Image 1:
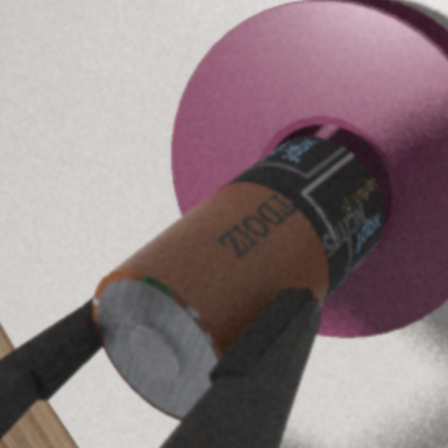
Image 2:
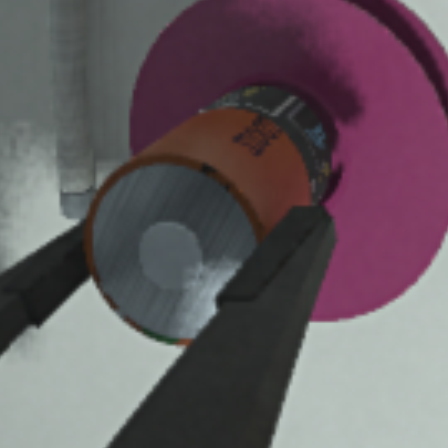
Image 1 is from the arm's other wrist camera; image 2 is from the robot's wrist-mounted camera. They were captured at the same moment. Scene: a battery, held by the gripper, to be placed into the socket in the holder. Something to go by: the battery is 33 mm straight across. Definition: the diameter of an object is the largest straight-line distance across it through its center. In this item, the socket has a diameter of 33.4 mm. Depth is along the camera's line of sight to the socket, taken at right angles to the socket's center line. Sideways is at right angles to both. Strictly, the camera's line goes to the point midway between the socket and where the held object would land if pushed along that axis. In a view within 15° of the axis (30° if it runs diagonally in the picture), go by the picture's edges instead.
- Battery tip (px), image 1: (322, 202)
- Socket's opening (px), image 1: (324, 193)
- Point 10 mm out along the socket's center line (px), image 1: (309, 207)
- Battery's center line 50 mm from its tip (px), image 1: (192, 318)
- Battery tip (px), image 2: (261, 158)
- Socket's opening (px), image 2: (276, 151)
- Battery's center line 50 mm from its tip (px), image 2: (193, 232)
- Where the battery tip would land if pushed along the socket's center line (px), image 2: (270, 149)
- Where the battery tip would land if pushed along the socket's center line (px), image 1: (330, 195)
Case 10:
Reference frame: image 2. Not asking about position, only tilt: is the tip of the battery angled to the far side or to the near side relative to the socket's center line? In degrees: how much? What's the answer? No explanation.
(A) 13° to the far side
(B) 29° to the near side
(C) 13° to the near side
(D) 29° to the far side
A
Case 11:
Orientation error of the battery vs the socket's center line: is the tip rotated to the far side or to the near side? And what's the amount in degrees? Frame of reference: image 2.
Far side, 13°
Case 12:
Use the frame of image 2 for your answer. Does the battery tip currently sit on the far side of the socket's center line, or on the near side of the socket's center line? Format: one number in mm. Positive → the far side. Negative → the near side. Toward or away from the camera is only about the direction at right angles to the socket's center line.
+1
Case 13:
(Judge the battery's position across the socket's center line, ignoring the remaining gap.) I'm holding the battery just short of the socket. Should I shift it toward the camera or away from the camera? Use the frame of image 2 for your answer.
I should shift it toward the camera.
